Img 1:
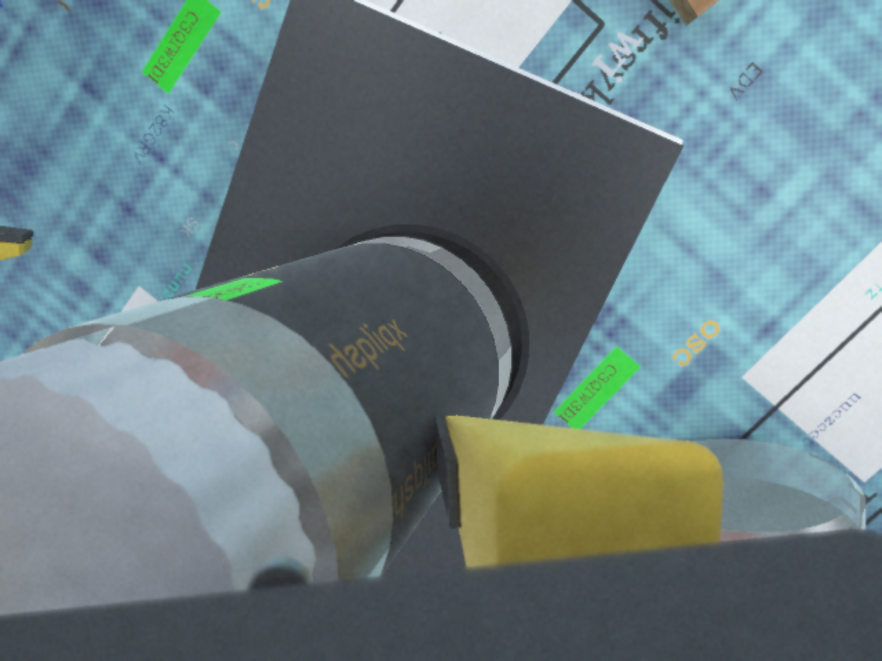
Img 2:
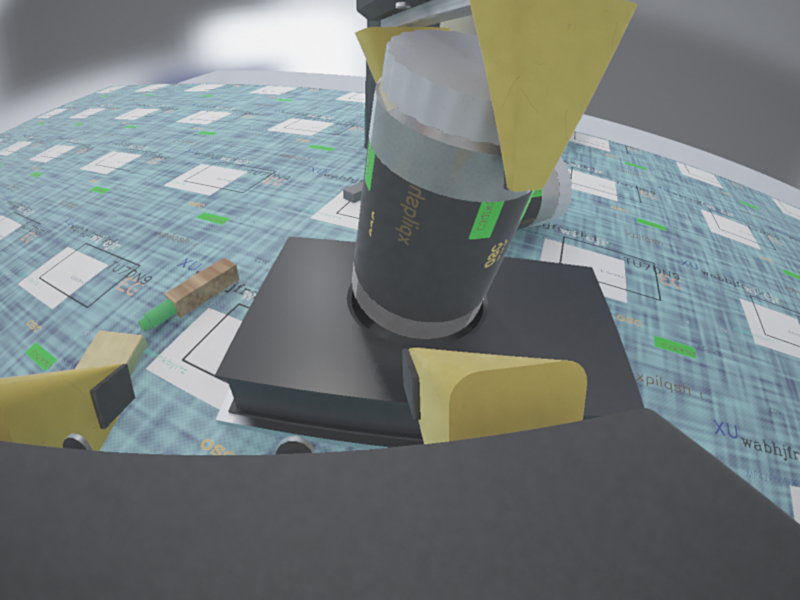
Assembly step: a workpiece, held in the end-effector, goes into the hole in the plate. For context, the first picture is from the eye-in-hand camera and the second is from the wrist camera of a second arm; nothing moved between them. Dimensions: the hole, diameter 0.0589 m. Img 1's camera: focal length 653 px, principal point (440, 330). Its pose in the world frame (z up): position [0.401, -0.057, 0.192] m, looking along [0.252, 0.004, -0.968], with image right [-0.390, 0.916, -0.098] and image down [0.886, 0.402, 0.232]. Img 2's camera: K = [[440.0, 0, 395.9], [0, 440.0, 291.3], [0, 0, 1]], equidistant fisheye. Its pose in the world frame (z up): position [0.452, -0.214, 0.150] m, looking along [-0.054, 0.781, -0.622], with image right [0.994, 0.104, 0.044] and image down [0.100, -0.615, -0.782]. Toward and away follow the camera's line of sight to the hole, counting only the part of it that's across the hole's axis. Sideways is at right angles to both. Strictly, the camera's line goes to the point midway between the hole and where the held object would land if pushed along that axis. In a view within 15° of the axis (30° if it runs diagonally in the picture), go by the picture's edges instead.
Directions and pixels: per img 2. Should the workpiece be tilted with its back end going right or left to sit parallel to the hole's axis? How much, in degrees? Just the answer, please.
Left, 7°

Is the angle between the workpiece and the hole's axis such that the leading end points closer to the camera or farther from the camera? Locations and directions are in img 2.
Farther

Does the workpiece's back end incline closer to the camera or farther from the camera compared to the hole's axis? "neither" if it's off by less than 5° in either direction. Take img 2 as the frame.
Closer
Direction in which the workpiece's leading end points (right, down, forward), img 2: [-0.15, 0.62, 0.77]

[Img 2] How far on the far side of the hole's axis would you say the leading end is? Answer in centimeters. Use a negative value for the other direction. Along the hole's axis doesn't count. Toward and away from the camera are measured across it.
-0.07
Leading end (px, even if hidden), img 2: (417, 286)
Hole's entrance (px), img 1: (409, 344)

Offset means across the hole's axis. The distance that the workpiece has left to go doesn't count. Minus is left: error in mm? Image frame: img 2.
-0.9 mm

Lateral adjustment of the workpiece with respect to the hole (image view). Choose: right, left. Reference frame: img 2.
Right
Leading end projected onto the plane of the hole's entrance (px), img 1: (408, 340)
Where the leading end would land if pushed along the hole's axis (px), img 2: (415, 298)
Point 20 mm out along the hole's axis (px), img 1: (396, 366)
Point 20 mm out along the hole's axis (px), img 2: (421, 260)
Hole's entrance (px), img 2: (418, 297)
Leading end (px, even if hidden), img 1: (404, 347)
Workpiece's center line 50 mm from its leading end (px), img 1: (298, 422)

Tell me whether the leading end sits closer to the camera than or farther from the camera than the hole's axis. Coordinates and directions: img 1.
Closer

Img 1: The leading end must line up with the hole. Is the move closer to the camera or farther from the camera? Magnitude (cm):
Farther, 0.08 cm

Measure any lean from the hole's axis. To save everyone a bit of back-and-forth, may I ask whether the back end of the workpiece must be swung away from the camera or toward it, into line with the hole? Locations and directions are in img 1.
Toward

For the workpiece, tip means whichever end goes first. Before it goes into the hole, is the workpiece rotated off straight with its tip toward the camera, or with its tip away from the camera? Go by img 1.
It's rotated with its tip toward the camera.
